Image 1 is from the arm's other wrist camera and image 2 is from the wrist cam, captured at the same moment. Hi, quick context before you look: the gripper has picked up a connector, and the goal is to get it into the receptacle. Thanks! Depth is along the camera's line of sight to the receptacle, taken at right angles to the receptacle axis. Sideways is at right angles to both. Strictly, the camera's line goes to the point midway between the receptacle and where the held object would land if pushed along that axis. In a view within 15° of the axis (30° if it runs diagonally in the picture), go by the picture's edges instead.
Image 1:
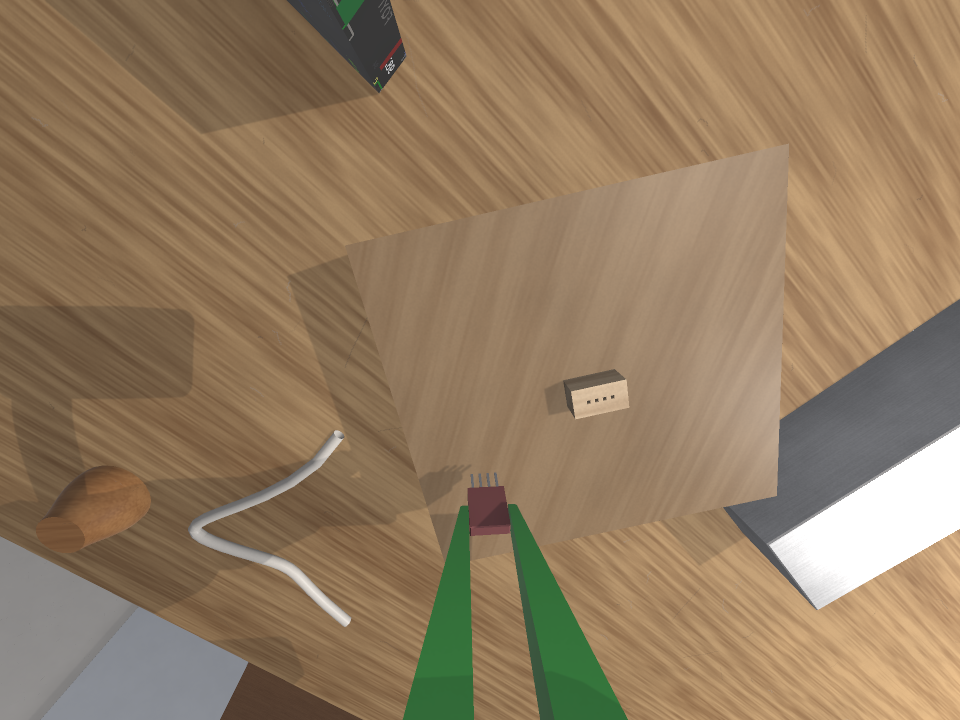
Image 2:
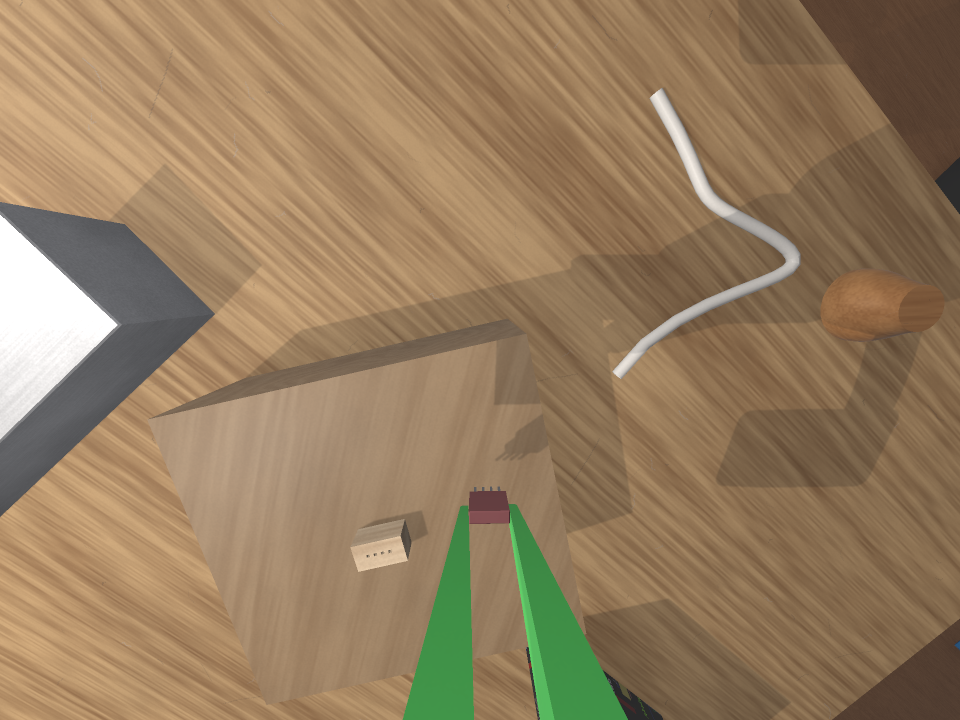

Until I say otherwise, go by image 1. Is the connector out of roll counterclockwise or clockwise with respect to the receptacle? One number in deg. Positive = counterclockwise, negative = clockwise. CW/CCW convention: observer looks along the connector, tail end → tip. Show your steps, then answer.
Across its tip, its midline runs from (470, 474) to (496, 473)
Matched to the receptacle, that would run from (470, 476) to (496, 471)
So it's rolled about 12° clockwise
So: -12
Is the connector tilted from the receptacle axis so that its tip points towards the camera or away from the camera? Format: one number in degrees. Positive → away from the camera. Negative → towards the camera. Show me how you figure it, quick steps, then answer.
Tip at (483, 474)
20 mm back along its center line: (489, 525)
If it were straight, that would be at (487, 517)
The difference has a component of 9.3 px away from the camera
At about 3.03 px/mm, that's 9.3 / 3.03 = 3.1 mm
Its tail end leans asin(3.1 / 20) = 9° that way, so its tip points towards the camera
So: -9
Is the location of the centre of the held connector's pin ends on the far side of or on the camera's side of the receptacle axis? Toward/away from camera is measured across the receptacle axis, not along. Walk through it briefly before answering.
Image 1: tip at (483, 474), receptacle at (600, 399)
Image 2: tip at (487, 487), receptacle at (379, 554)
Let g be the gap along the axis, d the offset away from image 1's camera, and s the offset to the right in image 1
s ≈ -43.2 mm
In image 1 it looks -4.1 mm out along the axis: 0.51 g + 0.81 d + 0.28 s = -4.1
In image 2 it looks -26.0 mm out along the axis: 0.63 g - 0.59 d + 0.51 s = -26.0
Solving: g = 1.9 mm, d = 8.7 mm
So: far side
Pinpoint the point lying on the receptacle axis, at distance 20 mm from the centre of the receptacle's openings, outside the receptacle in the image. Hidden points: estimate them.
(627, 430)
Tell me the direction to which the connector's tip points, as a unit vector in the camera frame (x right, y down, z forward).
[-0.08, -0.45, 0.89]
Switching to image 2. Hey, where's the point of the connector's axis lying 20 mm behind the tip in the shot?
(489, 514)
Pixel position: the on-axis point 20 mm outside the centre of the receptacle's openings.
(364, 601)
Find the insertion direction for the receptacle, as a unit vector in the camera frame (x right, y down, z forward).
[-0.04, -0.19, 0.98]
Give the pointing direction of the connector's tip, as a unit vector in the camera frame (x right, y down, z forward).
[-0.01, -0.04, 1.00]
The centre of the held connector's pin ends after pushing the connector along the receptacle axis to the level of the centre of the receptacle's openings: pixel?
(486, 485)
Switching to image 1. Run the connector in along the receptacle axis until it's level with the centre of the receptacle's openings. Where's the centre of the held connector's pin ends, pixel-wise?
(483, 470)
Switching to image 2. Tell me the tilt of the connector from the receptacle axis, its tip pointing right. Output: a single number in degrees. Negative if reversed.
3
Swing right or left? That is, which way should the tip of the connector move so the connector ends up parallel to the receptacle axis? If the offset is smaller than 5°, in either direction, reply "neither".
neither
